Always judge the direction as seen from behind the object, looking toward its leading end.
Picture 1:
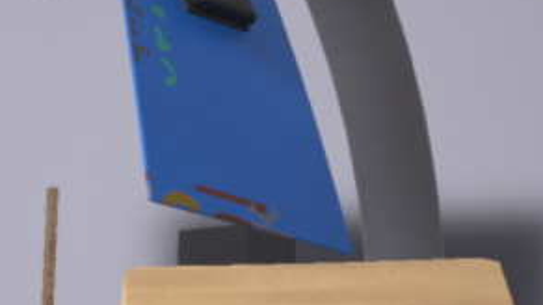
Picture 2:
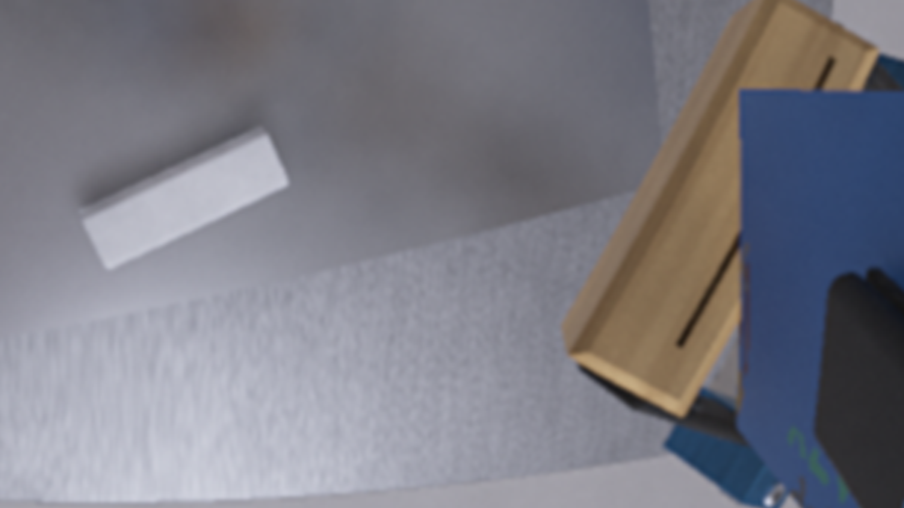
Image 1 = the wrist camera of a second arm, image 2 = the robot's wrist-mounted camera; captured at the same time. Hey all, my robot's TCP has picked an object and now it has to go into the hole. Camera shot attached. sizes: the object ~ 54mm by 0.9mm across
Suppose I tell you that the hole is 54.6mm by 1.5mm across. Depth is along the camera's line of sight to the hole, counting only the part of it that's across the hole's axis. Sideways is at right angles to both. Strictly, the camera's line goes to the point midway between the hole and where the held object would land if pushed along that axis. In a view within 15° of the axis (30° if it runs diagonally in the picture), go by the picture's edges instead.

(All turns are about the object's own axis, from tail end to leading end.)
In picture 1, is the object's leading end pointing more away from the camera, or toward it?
Toward
